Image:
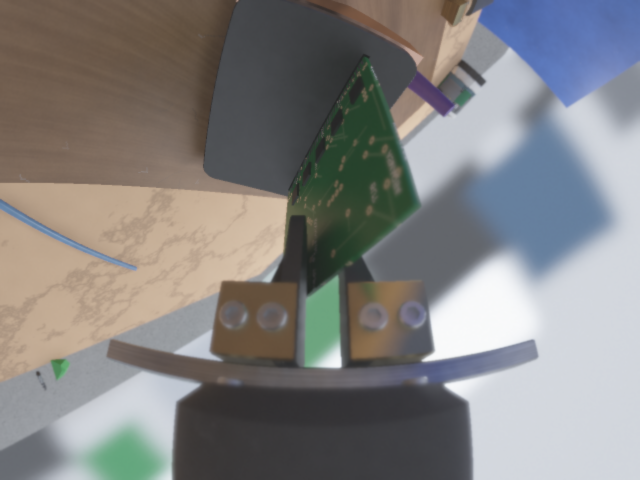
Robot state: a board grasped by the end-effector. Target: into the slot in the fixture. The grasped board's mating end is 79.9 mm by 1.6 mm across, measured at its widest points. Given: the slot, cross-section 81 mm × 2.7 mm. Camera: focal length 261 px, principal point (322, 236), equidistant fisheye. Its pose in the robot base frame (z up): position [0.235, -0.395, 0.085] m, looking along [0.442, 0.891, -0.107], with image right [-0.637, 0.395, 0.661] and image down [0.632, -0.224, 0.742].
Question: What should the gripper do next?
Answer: It's lined up and straight, so push it straight in.
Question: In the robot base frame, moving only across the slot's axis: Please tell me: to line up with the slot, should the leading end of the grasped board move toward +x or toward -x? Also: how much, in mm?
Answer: 0.0 mm
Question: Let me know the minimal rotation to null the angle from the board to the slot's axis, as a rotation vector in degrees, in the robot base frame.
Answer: [0, 0, 0]
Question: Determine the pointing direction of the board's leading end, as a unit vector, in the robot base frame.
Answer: [-0.31, 0.65, -0.70]
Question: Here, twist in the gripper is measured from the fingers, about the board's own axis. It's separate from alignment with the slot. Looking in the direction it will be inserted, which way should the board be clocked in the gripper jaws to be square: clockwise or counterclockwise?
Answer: Counterclockwise
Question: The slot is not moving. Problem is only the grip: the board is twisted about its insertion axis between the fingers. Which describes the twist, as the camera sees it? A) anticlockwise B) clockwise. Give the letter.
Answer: B
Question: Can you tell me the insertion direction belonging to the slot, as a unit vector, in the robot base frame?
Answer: [-0.31, 0.65, -0.69]
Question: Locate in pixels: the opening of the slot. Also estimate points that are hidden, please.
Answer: (320, 134)
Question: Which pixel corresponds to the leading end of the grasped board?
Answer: (319, 136)
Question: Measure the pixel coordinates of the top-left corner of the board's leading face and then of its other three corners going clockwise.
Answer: (361, 60), (365, 62), (292, 191), (289, 190)
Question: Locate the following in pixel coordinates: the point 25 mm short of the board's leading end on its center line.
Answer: (319, 178)
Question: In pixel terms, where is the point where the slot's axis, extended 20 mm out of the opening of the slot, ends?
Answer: (319, 166)
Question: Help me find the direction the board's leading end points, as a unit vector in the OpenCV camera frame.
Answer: [-0.01, -0.86, 0.52]
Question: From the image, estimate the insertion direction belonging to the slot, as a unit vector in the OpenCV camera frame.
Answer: [0.00, -0.86, 0.52]
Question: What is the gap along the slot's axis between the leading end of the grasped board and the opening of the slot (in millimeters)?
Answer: 1.9
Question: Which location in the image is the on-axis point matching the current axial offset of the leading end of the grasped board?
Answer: (320, 137)
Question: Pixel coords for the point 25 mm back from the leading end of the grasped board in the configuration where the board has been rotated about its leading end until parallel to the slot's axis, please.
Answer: (319, 178)
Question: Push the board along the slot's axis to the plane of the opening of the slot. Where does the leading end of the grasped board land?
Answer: (319, 134)
